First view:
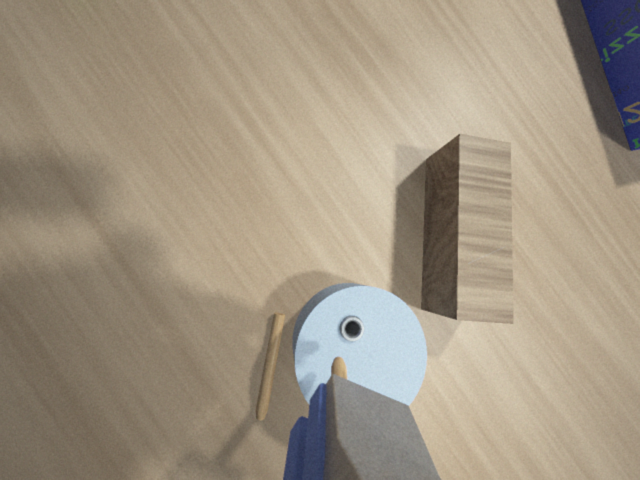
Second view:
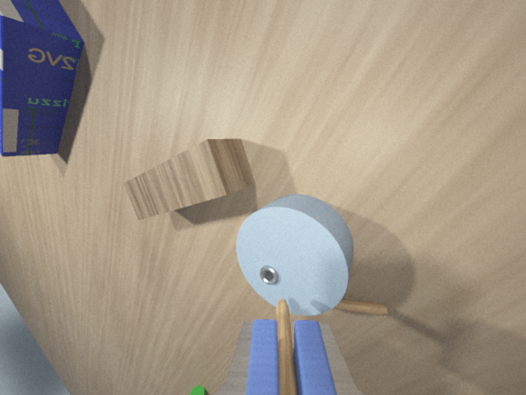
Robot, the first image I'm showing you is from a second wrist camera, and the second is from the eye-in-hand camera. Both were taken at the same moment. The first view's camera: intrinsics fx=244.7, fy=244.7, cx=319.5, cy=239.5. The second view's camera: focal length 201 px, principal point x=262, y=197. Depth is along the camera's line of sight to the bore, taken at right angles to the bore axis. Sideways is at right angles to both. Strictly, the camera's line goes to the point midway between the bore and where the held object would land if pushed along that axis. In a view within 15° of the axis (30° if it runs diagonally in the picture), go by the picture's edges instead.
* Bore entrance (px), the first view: x=352, y=329
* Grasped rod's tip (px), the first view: x=338, y=360
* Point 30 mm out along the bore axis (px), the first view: x=388, y=359
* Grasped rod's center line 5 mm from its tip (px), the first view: x=338, y=373
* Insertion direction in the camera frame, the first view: [-0.15, 0.12, 0.98]
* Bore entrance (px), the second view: x=267, y=276
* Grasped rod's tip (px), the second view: x=282, y=302
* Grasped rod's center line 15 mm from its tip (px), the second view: x=284, y=337
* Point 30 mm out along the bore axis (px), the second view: x=225, y=331
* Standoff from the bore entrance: 7.4 mm
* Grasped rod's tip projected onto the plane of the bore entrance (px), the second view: x=288, y=290
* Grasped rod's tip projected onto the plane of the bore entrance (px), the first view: x=333, y=353
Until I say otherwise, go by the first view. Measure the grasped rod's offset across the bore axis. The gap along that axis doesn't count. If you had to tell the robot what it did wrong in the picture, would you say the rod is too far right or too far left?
I'd say it's too far left.
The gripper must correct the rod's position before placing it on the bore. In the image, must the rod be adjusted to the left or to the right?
To the right
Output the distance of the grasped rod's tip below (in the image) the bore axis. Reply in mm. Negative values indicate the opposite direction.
+7.9
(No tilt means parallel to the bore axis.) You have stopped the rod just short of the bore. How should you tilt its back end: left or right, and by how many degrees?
Right, 10.6°
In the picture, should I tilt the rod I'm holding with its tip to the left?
Yes
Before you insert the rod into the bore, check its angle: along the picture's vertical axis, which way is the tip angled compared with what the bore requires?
Up
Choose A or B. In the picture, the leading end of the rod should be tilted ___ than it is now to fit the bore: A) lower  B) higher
A
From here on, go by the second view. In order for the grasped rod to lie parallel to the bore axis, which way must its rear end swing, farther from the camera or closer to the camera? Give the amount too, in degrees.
12.0° farther
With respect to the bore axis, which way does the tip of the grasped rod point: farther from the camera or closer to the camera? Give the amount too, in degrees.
12.0° farther
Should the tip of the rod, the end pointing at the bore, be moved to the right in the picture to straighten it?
Yes
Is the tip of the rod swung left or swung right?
It's swung left.
